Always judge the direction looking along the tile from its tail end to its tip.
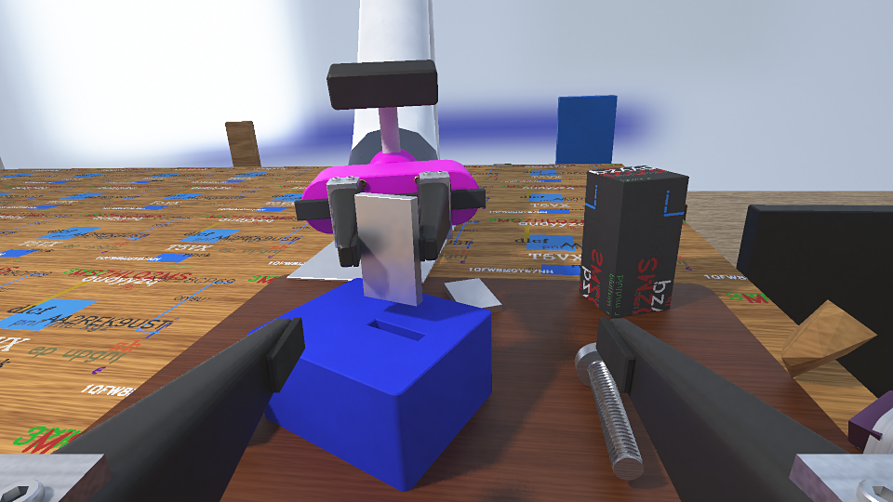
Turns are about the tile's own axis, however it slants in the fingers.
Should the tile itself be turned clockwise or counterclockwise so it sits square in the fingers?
counterclockwise
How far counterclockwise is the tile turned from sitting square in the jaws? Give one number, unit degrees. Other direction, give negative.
-31
